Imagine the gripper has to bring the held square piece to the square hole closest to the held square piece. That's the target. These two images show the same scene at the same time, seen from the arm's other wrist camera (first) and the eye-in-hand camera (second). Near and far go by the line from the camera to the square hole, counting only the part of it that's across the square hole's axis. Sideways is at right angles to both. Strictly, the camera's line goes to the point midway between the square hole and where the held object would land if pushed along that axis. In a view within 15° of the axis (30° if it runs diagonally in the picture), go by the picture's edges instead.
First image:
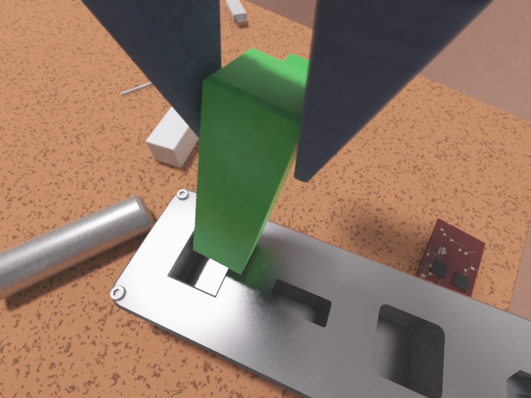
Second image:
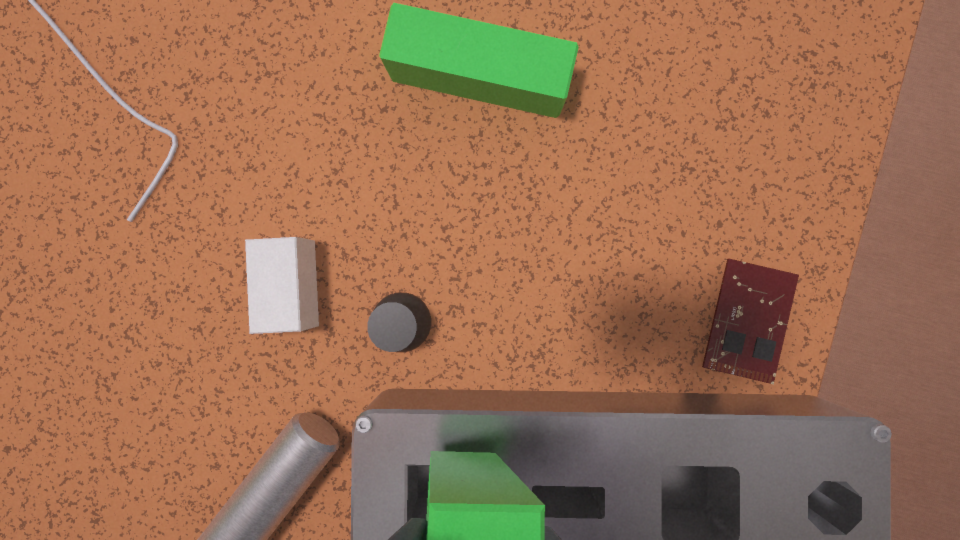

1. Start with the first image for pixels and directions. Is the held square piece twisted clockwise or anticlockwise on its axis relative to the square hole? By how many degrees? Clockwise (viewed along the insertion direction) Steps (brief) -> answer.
Across its tip, its midline runs from [209, 232] to [249, 253]
Matched to the square hole, that would run from [208, 233] to [249, 252]
So it's rolled about 2° clockwise
Final answer: 2° clockwise
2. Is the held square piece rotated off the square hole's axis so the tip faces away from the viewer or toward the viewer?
Toward
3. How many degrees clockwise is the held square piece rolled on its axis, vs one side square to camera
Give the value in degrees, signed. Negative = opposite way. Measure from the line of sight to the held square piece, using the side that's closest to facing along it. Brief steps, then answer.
Across its tip, its midline runs from [209, 232] to [249, 253]
Square to the camera, that would run from [206, 237] to [251, 248]
So it's rolled about 14° clockwise
Final answer: 14
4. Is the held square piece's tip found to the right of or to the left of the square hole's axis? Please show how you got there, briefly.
Tip at [229, 242], square hole at [204, 261]
Gap along the axis ≈ 11.6 mm
Pushed straight in, it lands at [230, 250]
Its miss has a component of 29.0 px to the right
Scale that way ≈ 2.01 px/mm
Offset = 29.0 / 2.01 = 14.4 mm
Final answer: Right
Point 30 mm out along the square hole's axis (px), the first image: [191, 241]
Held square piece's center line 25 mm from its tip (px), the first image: [237, 213]
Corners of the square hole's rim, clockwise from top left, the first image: [194, 231], [237, 248], [214, 295], [169, 275]
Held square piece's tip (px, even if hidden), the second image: [461, 486]
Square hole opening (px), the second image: [438, 499]
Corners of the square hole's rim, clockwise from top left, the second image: [407, 467], [469, 468], [469, 531], [406, 530]
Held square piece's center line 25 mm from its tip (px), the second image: [466, 502]
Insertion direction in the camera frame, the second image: [0.03, 0.01, 1.00]
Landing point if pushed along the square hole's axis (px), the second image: [463, 473]
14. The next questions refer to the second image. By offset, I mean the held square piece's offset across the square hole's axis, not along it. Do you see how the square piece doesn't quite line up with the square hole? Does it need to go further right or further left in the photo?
It needs to go further left.
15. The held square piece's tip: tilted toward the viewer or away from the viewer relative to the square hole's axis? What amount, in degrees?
15° away
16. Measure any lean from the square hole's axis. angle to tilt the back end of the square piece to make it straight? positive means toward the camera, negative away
-15°
